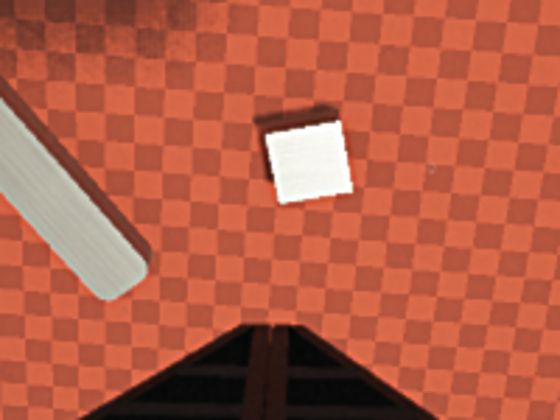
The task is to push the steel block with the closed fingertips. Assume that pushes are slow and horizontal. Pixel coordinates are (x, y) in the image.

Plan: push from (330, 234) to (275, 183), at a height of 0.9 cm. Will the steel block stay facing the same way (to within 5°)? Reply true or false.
false
